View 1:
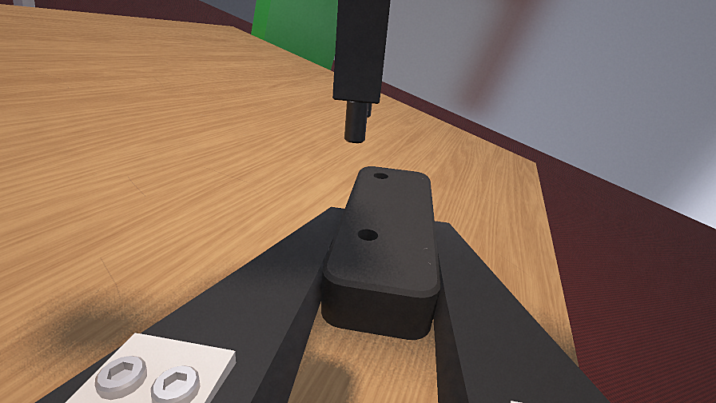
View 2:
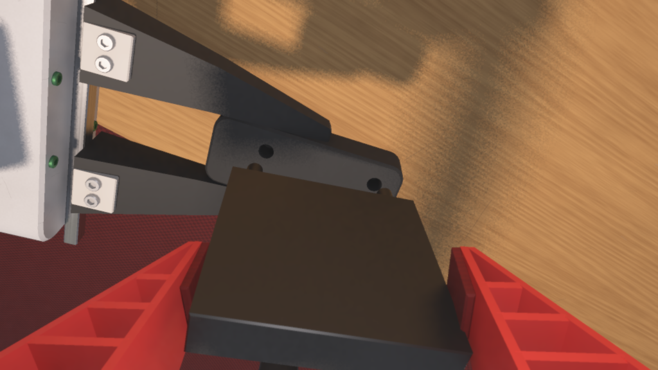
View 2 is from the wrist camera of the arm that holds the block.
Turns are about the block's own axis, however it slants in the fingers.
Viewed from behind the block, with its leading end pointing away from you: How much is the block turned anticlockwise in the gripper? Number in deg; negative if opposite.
-14
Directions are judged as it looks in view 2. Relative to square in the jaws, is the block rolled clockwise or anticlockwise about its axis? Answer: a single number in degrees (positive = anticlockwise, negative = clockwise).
-14
